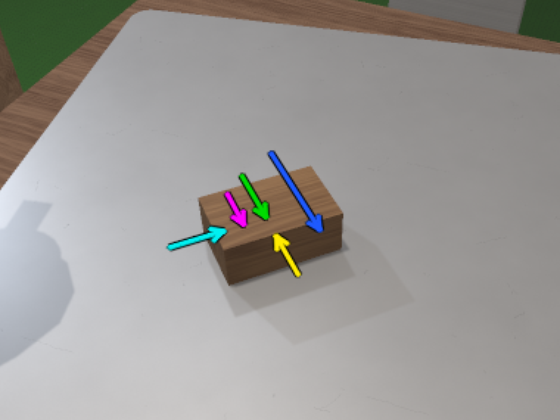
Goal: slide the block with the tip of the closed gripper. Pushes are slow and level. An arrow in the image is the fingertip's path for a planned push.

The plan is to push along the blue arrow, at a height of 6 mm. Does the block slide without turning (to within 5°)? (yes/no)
no

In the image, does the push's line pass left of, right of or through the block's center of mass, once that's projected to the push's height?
Right of it

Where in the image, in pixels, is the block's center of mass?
[270, 223]

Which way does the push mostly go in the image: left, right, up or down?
down

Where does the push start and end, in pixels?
From [271, 153] to [319, 229]
